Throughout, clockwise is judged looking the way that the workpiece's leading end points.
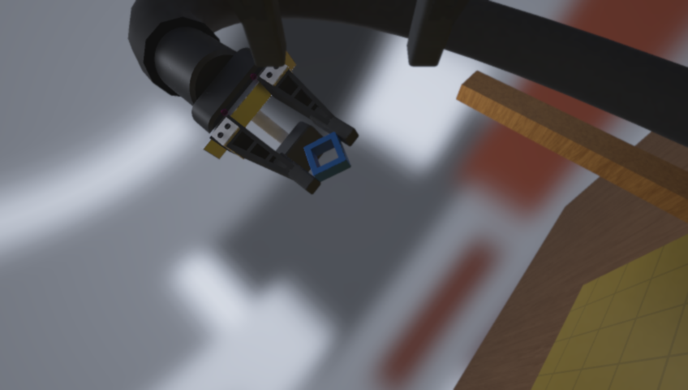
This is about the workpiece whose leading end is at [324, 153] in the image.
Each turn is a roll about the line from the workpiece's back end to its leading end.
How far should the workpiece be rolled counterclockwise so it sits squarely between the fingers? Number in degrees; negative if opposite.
-29
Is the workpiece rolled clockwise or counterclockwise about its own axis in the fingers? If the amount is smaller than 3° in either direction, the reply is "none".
Counterclockwise
